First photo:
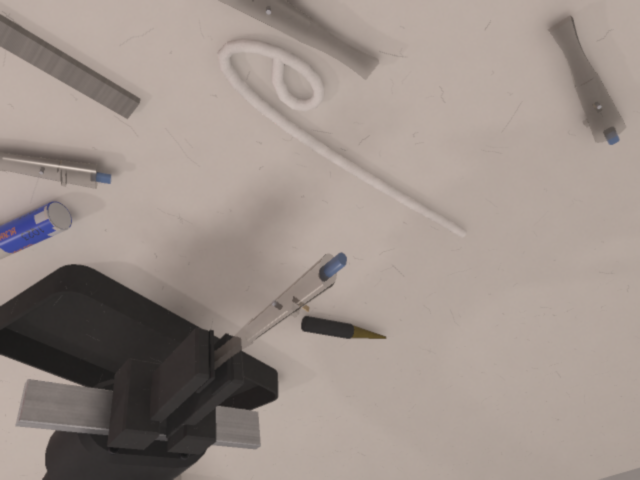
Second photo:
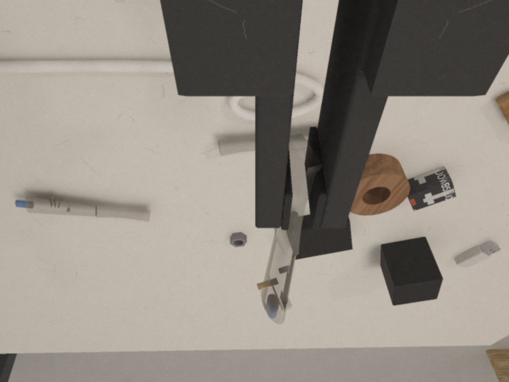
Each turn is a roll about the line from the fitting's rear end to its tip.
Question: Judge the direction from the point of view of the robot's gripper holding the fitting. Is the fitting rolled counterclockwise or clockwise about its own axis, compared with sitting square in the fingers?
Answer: counterclockwise
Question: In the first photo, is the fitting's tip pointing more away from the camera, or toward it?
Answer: toward
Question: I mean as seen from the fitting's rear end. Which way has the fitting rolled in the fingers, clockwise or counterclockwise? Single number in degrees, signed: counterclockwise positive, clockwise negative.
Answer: 21
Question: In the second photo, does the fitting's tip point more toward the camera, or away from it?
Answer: away
